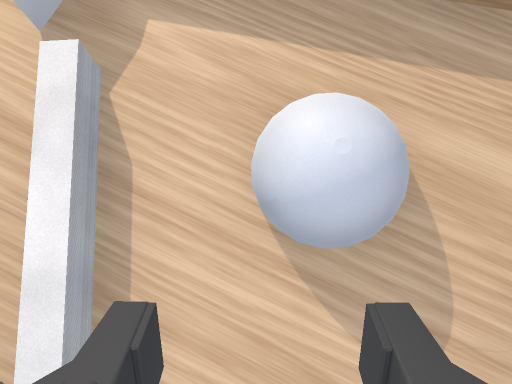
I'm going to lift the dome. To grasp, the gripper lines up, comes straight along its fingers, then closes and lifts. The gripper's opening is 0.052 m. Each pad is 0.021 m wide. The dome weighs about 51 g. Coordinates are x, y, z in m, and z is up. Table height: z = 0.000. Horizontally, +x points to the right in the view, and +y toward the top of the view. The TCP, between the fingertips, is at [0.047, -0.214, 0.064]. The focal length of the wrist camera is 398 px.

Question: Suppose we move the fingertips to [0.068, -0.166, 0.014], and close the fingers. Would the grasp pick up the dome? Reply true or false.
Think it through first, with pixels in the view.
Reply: Open fingertips: [248, 195] and [375, 196]
Their height above the table: 0.014 m
Way in: a finger hits the dome at [385, 192].
Answer: false
